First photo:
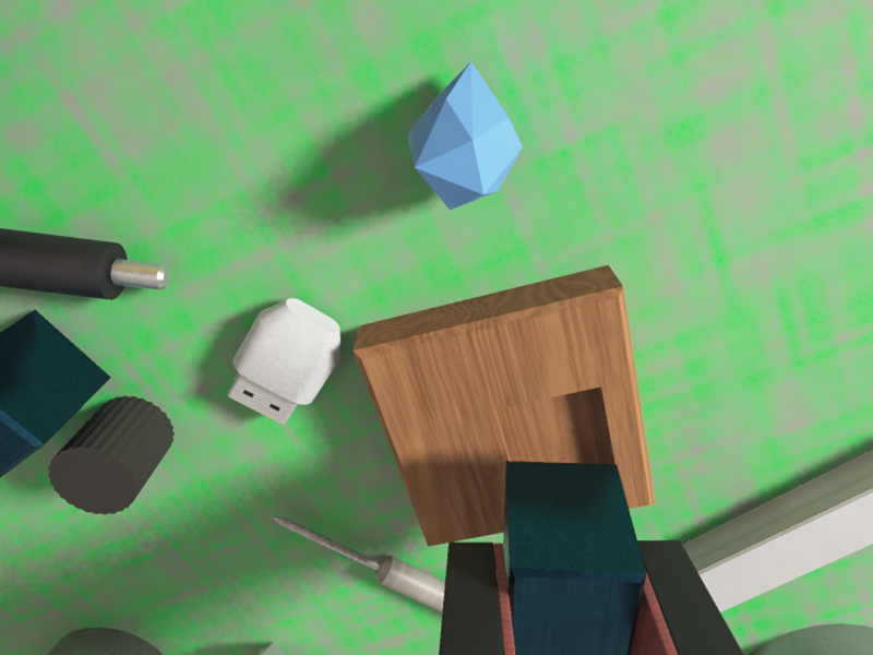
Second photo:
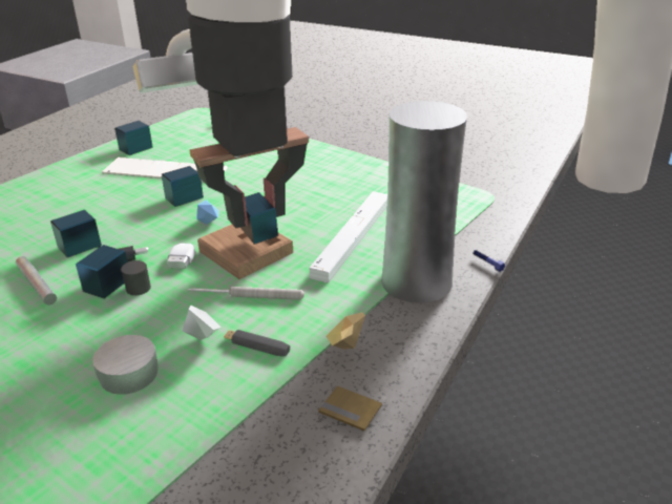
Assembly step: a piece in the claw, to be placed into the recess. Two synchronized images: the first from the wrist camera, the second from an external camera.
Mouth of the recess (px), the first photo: (560, 455)
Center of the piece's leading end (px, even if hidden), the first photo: (555, 514)
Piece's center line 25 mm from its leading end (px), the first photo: (568, 620)
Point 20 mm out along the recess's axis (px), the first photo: (577, 521)
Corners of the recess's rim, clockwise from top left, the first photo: (494, 409), (601, 386), (621, 498), (524, 516)
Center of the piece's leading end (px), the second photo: (258, 232)
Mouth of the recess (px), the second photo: (258, 238)
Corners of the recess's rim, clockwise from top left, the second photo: (236, 236), (258, 226), (281, 240), (259, 250)
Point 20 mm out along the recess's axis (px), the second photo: (257, 217)
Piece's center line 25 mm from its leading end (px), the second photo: (255, 206)
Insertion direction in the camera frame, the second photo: [0.01, 0.84, 0.54]
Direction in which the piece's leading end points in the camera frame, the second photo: [0.05, 0.80, 0.60]
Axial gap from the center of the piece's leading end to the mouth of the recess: 10 mm
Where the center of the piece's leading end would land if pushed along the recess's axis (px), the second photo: (259, 243)
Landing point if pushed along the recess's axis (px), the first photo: (548, 481)
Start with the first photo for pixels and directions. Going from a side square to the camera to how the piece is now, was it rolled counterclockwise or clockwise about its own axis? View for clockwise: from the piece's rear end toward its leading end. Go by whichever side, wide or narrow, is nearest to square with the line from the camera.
Clockwise
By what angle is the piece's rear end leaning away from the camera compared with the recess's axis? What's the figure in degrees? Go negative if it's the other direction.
1
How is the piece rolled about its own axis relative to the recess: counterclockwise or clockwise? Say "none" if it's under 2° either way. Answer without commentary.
Clockwise
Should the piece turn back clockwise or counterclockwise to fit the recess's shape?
counterclockwise
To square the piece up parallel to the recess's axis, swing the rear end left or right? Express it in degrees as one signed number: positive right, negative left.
4
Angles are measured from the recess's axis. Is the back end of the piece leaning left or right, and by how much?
Left, 4°
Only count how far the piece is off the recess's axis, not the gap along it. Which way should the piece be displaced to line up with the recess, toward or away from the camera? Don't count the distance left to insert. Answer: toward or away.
toward
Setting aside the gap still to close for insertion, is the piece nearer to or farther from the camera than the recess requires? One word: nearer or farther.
farther
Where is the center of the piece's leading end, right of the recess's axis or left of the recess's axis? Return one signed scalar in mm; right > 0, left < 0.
-4
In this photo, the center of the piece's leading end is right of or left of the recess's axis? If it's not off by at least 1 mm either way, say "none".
Left
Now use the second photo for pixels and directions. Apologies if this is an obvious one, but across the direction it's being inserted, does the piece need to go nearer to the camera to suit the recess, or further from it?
further
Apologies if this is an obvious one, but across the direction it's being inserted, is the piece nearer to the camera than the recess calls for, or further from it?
nearer
